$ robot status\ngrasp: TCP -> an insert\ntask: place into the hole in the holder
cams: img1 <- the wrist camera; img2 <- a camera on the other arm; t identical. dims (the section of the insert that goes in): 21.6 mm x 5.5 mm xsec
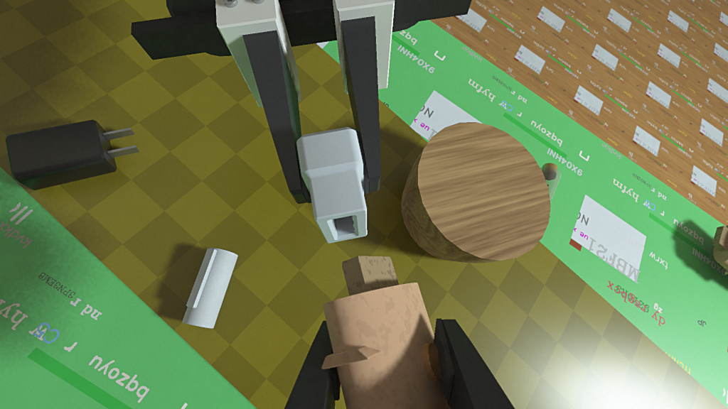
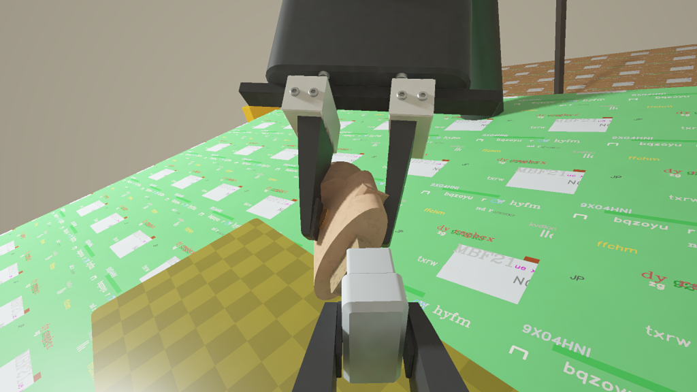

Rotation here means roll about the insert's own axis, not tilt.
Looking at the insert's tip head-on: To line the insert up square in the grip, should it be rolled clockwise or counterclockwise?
Counterclockwise
